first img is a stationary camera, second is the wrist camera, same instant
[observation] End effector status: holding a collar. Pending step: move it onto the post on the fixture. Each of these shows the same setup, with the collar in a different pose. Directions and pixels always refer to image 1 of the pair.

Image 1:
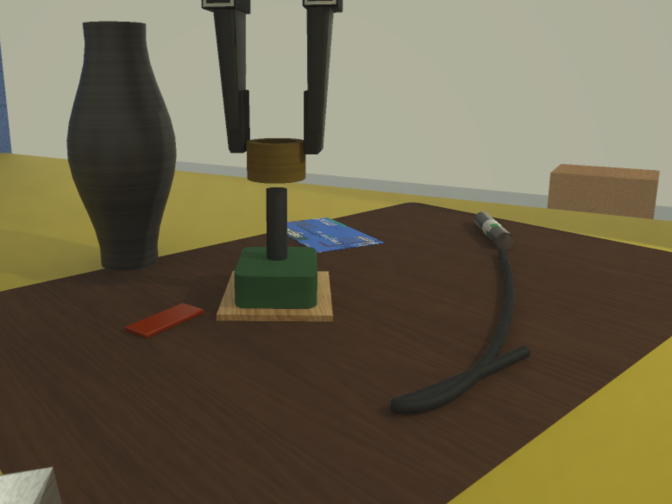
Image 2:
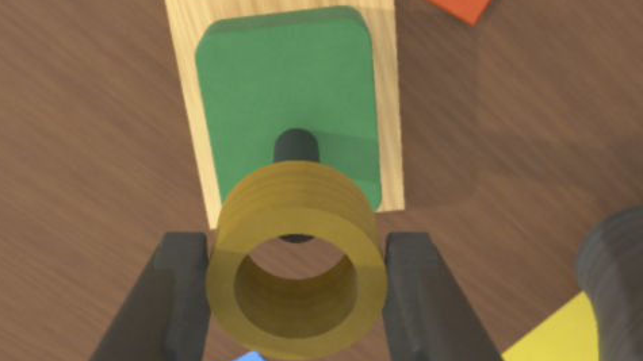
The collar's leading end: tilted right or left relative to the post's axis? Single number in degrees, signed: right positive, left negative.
0.0
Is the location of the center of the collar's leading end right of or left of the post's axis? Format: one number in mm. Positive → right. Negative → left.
0.0
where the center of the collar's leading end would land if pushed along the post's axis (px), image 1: x=276, y=189
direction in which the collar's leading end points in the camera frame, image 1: [0.01, 0.97, 0.22]

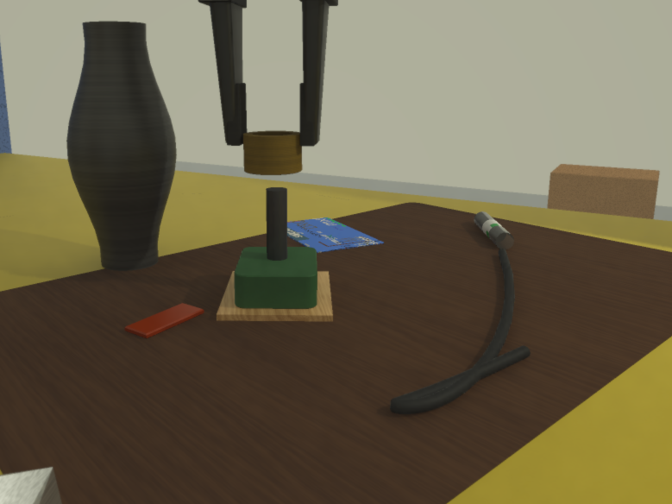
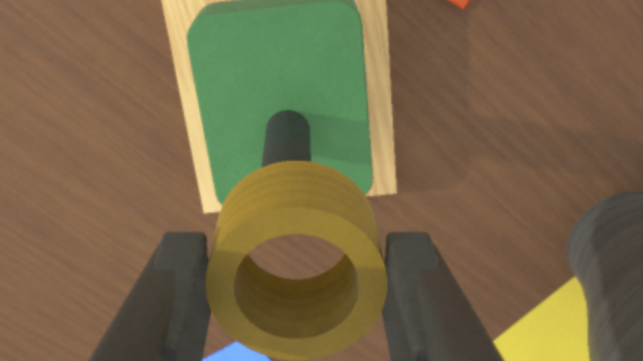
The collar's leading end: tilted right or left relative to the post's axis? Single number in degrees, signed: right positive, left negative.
0.2
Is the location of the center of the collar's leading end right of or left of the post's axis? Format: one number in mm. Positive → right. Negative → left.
-1.7
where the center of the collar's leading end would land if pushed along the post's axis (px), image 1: x=273, y=187
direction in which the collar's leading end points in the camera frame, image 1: [0.01, 0.97, 0.22]

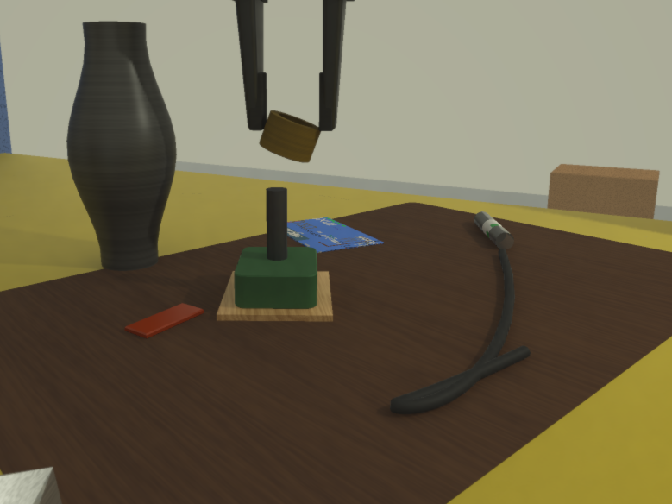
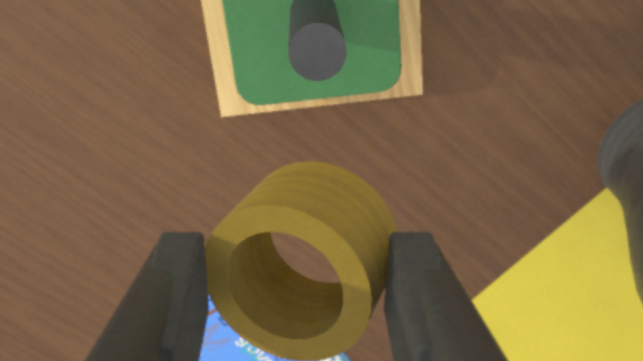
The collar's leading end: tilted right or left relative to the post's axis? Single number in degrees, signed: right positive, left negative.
-20.4
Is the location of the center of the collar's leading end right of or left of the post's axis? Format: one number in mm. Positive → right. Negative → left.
4.5
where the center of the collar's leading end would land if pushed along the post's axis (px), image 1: x=284, y=178
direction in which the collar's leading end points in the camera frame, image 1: [-0.34, 0.90, 0.26]

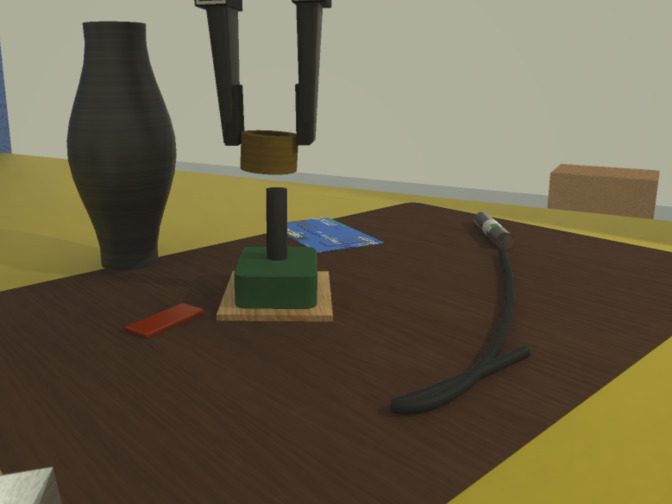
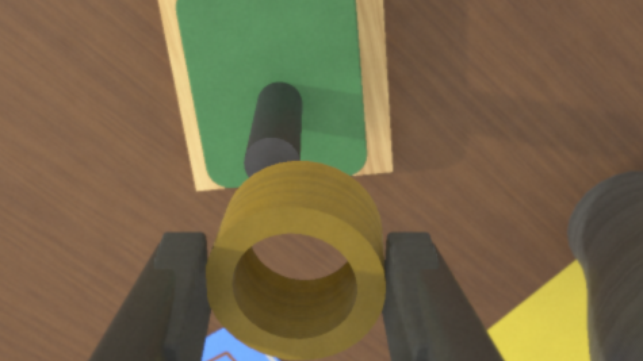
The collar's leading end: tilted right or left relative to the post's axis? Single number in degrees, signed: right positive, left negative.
-3.4
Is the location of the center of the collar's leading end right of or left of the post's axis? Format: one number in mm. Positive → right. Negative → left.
-4.3
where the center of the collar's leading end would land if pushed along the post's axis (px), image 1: x=268, y=185
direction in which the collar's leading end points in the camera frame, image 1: [-0.06, 0.97, 0.24]
